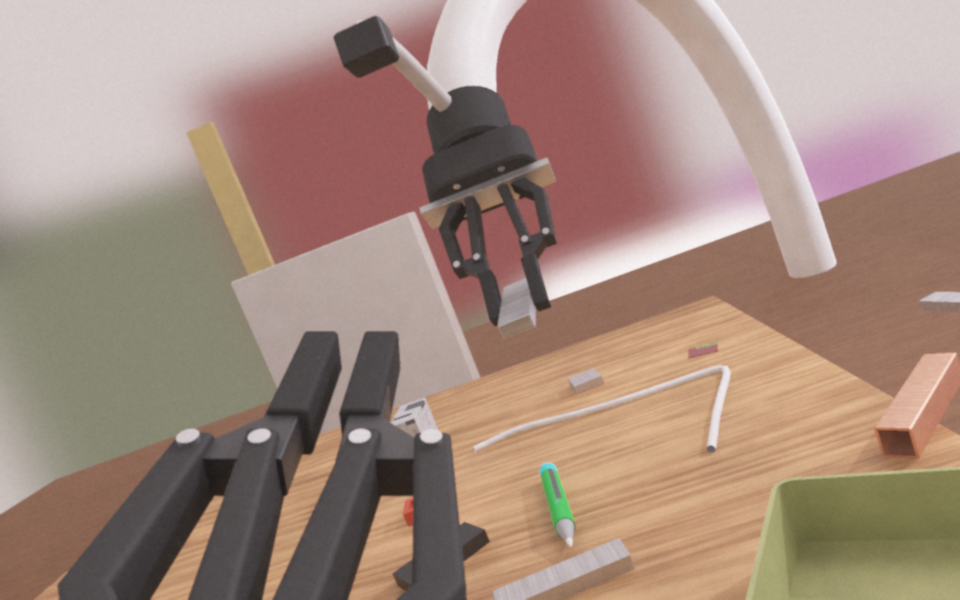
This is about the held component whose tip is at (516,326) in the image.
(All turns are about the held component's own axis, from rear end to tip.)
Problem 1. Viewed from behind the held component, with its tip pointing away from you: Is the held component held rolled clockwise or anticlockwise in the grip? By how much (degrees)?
3° clockwise
